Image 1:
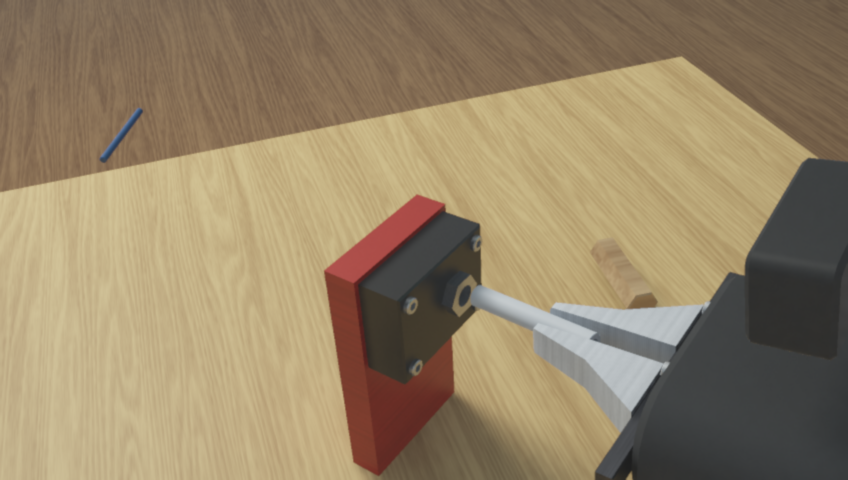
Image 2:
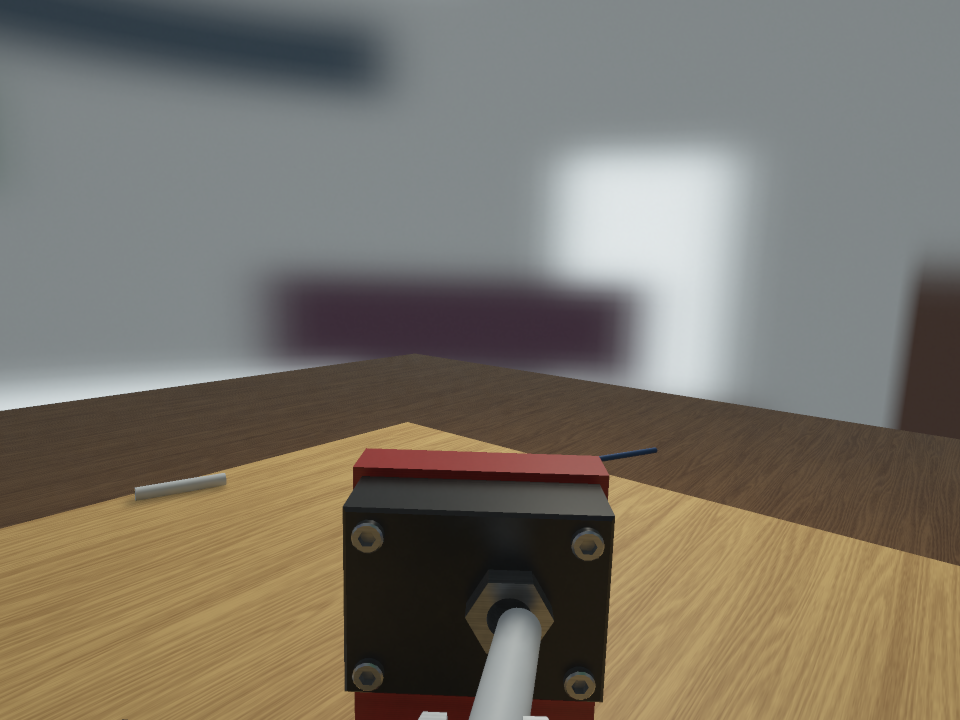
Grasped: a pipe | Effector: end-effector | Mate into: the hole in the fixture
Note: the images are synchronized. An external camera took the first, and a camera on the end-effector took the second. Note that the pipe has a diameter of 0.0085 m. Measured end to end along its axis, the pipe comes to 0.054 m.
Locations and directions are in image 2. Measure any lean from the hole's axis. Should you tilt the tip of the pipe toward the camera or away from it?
toward
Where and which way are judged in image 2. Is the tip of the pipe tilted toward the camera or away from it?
away
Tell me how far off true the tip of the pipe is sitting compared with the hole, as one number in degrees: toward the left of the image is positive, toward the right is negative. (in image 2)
-8°
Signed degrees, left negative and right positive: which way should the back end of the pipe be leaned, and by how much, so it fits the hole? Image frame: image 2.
+8°
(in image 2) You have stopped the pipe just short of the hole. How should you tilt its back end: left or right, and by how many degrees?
Right, 8°
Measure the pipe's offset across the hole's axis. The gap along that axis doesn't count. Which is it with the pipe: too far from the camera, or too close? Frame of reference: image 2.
Too close to the camera, 0.9 mm.
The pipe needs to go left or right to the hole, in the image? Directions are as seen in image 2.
Left
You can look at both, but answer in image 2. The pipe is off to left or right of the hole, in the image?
Right
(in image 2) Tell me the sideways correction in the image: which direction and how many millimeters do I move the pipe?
Left, 1.8 mm
